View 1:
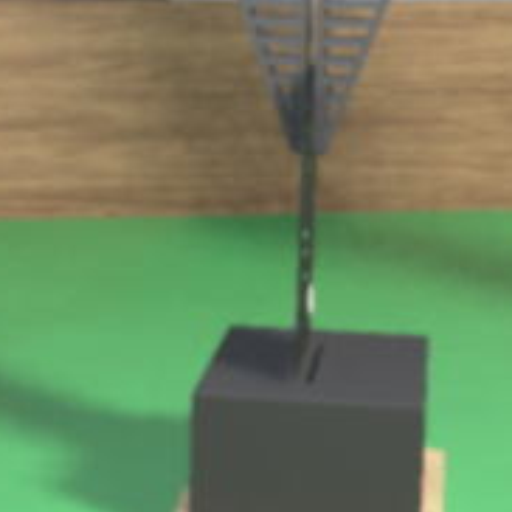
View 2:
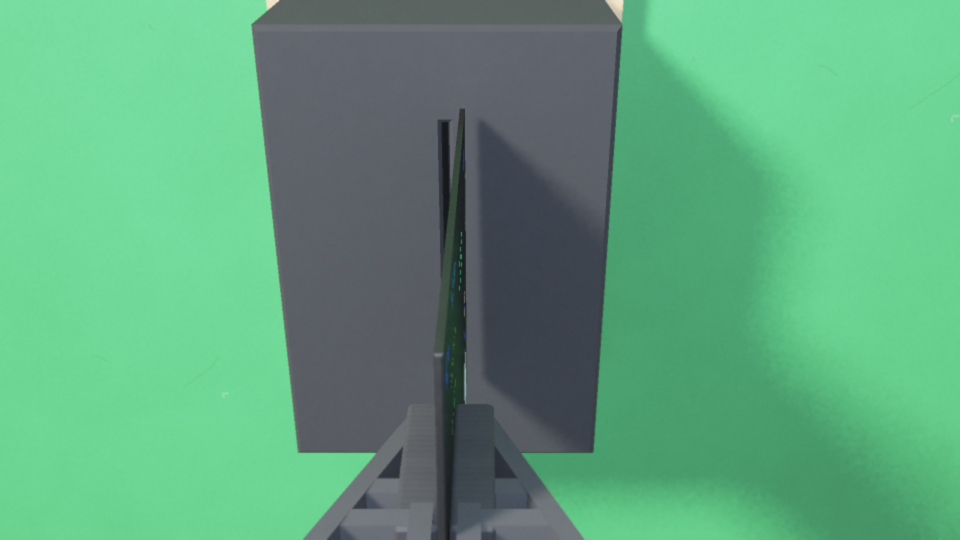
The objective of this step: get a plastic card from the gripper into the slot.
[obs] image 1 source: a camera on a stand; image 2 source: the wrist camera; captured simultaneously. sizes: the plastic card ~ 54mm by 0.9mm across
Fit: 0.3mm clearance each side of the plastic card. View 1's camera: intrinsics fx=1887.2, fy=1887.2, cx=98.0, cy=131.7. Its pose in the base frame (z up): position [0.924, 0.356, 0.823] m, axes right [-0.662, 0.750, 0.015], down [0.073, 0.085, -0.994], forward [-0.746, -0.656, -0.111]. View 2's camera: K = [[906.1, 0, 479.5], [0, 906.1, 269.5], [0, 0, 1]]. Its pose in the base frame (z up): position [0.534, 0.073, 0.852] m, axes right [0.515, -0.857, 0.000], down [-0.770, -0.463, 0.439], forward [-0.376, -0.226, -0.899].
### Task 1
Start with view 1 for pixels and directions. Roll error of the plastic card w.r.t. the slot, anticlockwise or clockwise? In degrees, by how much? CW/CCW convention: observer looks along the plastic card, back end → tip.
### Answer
0.0°
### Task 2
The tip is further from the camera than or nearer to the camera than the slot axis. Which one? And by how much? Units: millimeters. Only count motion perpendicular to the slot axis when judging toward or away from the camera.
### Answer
4 mm nearer
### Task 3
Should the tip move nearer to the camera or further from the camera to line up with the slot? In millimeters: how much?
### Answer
4 mm further
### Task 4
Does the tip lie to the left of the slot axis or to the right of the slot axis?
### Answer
Left
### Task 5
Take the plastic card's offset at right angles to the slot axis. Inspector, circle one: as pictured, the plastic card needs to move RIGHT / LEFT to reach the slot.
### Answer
Right
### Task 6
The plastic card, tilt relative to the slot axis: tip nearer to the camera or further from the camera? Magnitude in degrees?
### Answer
1.1° further
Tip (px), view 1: [302, 354]
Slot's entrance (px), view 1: [314, 361]
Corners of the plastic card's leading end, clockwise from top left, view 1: [307, 334], [310, 334], [297, 375], [294, 375]
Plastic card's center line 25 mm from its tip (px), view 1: [305, 271]
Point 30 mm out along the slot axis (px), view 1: [316, 262]
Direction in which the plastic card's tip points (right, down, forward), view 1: [-0.02, 0.99, 0.13]
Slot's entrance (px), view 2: [447, 259]
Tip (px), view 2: [463, 248]
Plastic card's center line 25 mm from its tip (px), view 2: [459, 309]
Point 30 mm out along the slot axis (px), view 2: [441, 337]
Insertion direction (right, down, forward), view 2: [0.00, -0.44, 0.90]
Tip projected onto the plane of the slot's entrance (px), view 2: [463, 241]
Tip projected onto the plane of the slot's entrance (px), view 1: [302, 364]
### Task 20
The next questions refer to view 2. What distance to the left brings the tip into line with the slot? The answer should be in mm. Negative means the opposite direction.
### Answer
3
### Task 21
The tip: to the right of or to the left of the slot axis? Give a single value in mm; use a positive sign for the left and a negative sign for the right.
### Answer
-3
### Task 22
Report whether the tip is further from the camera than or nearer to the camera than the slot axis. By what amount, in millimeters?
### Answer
4 mm nearer
